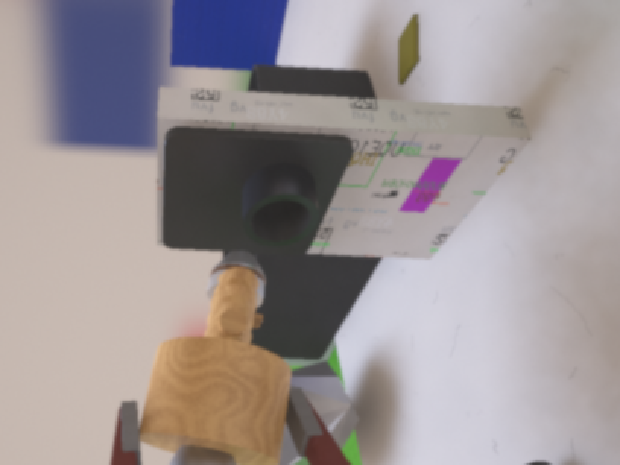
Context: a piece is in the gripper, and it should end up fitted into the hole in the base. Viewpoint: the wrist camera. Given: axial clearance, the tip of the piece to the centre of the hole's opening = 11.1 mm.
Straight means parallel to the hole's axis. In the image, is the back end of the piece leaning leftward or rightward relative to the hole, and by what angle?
Leftward, 11°
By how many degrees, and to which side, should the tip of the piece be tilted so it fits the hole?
11° to the left
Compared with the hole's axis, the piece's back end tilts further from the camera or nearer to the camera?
Further
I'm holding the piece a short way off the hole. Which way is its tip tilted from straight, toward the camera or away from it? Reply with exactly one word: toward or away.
toward
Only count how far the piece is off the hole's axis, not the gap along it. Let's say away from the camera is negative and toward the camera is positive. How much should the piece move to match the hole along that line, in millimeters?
+6.1 mm
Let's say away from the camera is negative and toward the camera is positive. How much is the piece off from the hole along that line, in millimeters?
-6.1 mm
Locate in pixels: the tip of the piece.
(241, 258)
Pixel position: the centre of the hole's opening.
(280, 221)
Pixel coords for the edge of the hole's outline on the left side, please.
(250, 225)
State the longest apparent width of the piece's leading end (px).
29
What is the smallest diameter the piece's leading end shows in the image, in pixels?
16
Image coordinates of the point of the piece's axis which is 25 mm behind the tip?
(231, 315)
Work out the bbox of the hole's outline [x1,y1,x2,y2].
[250, 200, 310, 241]
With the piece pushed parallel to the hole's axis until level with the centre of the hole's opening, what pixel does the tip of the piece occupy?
(240, 236)
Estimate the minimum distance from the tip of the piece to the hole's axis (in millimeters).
16.9
